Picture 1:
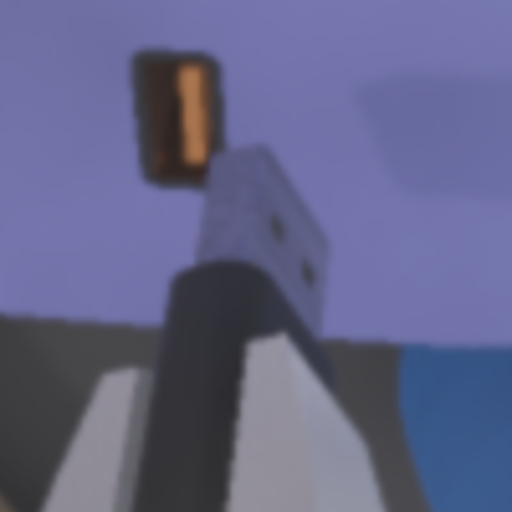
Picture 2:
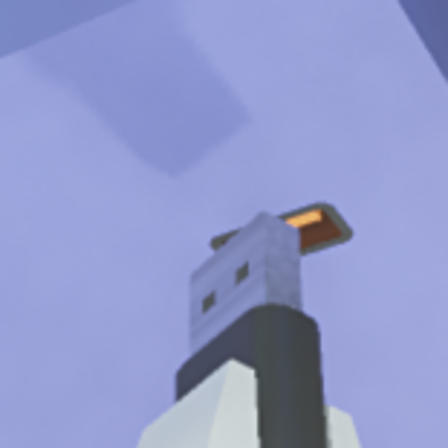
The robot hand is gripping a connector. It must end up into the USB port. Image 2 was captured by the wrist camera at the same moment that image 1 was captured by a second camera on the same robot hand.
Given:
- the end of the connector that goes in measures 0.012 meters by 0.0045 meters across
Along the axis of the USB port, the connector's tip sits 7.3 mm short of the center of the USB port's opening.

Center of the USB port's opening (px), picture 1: (180, 122)
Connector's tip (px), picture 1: (272, 198)
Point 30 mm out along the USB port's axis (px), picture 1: (113, 427)
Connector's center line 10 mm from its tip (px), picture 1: (258, 304)
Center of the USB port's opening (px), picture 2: (281, 239)
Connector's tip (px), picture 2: (243, 250)
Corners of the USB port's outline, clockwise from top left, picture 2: (218, 243), (323, 208), (344, 235), (241, 268)
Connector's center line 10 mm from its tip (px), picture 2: (245, 333)
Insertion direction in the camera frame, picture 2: [0.02, -0.82, 0.58]
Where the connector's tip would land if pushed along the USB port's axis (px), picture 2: (245, 193)
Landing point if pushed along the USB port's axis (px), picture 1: (283, 131)
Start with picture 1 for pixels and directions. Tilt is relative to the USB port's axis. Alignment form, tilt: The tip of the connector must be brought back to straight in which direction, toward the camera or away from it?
The tip must be brought back 4° away from the camera.
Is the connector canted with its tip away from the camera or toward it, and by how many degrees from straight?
Tip toward the camera, 4°
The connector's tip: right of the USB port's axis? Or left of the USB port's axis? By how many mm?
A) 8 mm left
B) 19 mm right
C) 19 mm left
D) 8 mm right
D
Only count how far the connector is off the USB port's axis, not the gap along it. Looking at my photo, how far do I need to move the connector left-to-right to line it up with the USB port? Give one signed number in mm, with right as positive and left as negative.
-8 mm
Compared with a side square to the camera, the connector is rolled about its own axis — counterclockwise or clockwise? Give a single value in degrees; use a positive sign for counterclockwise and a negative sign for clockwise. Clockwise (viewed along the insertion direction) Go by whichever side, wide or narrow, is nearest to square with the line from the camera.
+30
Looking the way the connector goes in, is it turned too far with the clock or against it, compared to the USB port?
Against it
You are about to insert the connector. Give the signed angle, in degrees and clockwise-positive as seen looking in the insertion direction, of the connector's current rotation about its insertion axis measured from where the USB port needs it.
-23°
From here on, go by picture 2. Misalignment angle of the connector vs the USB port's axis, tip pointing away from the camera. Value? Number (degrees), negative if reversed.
+2
